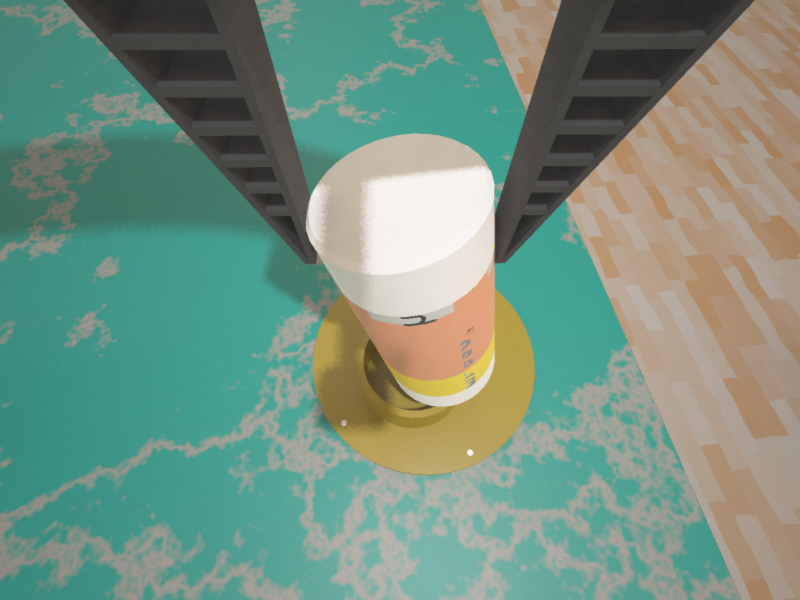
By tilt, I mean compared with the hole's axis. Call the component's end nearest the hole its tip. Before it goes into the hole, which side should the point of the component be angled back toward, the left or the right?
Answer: It should be angled back toward the left.

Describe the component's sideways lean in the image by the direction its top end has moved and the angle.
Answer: Left, 12.4°

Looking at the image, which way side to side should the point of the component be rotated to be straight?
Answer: Left

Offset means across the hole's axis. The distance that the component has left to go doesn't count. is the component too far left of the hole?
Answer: no

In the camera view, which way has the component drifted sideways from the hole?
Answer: To the right
